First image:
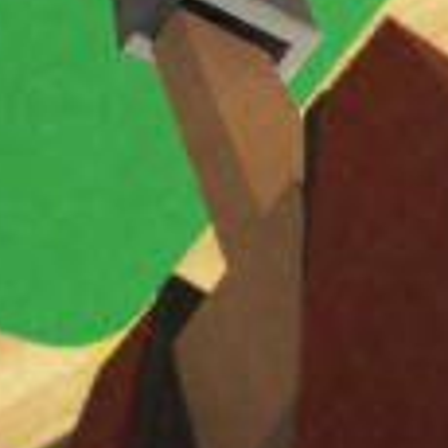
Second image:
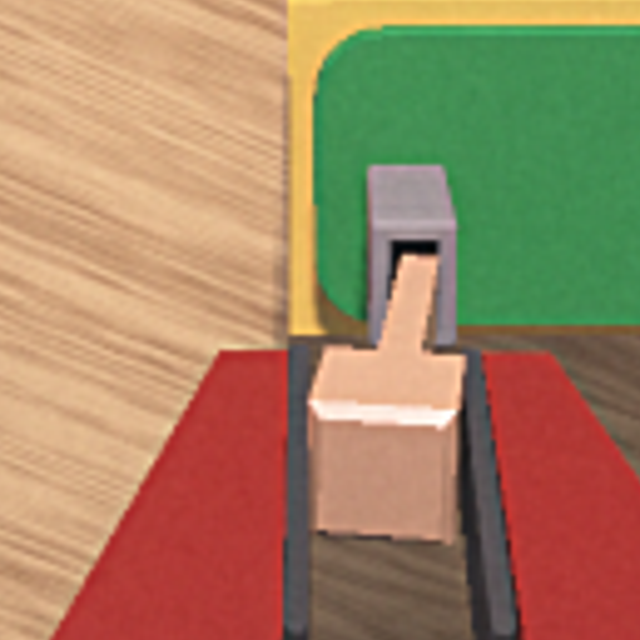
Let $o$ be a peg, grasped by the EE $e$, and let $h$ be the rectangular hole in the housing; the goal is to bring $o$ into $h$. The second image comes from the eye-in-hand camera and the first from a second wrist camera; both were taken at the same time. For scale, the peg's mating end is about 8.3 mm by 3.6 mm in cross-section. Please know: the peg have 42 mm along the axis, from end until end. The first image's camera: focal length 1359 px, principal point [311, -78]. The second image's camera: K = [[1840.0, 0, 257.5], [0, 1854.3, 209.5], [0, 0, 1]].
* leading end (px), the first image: [209, 48]
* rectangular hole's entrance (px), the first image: [221, 43]
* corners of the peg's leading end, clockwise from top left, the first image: [176, 4], [268, 51], [241, 89], [149, 44]
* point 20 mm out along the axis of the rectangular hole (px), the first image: [265, 223]
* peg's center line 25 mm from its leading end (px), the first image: [295, 247]
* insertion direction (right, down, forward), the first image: [-0.19, -0.48, 0.86]
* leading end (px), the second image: [419, 295]
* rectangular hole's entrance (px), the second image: [413, 286]
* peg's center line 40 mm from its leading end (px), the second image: [382, 468]
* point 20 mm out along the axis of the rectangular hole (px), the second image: [424, 363]
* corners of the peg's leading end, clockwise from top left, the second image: [402, 254], [439, 256], [436, 335], [400, 333]
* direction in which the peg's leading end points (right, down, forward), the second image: [0.16, -0.30, 0.94]
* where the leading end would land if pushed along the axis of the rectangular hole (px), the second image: [419, 294]
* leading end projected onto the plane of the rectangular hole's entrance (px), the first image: [209, 45]
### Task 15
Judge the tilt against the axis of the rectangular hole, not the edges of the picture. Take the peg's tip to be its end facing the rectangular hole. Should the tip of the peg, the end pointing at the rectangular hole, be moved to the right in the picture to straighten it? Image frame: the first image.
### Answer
Yes
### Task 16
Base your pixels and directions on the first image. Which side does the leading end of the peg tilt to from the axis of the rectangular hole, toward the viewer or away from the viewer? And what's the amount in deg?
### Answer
away, 5°
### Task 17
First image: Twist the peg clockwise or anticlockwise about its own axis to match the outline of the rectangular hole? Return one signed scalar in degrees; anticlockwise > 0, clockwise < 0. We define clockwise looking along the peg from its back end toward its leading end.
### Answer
1
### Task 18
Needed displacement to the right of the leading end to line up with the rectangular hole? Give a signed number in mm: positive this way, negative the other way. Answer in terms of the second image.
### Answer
-0.4
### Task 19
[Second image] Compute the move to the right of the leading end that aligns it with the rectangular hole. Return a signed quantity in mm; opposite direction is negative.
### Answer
-0.4
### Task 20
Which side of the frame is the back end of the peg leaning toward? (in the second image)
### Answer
Left
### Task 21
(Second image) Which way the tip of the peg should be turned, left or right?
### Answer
It should be turned to the left.
